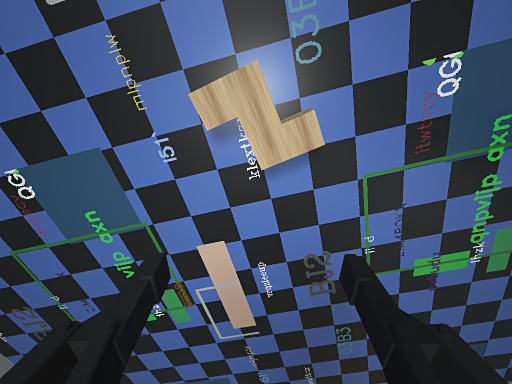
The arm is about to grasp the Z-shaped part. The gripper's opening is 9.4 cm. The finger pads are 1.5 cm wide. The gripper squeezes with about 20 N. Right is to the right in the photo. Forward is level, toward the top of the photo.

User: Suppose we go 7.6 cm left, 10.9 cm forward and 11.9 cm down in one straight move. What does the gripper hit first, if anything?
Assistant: The Z-shaped part
